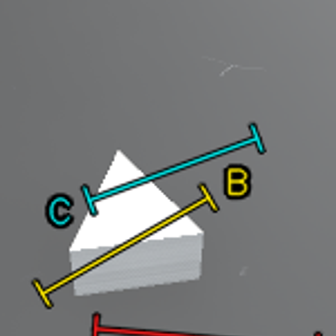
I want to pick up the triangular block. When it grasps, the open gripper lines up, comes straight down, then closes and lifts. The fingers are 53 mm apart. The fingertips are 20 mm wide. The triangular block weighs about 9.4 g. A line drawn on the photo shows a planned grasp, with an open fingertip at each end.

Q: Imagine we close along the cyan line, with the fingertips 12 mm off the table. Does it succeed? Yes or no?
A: No
